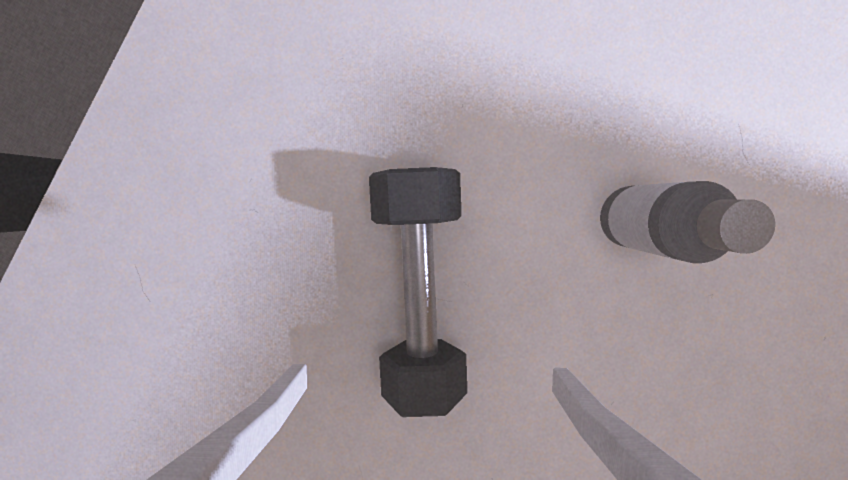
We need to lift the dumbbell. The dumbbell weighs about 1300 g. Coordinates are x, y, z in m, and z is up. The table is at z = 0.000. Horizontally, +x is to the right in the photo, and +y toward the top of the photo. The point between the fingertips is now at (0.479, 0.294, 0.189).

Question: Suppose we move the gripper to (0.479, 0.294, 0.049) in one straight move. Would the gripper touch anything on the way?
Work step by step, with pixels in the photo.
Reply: Path of the gripper's tip: (429, 378) to (429, 288)
Height above the table: 0.189 m to 0.049 m
Nothing is in the way.
Answer: No
